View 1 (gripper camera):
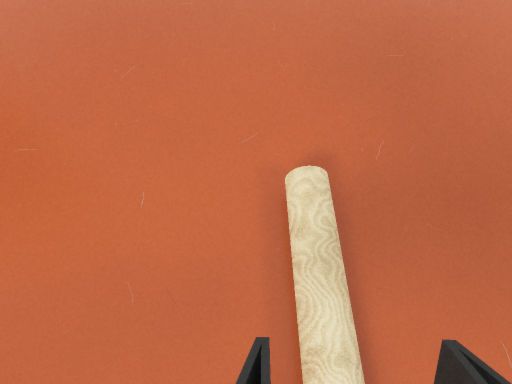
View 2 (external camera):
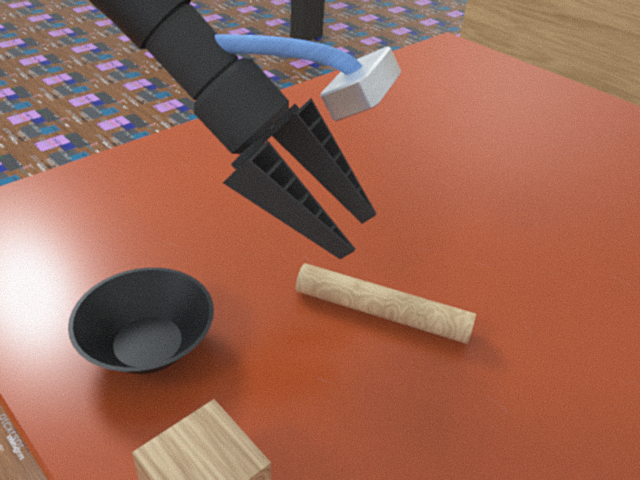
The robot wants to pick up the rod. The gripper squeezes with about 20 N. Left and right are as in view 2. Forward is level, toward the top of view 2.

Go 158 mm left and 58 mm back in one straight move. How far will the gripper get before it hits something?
All the way
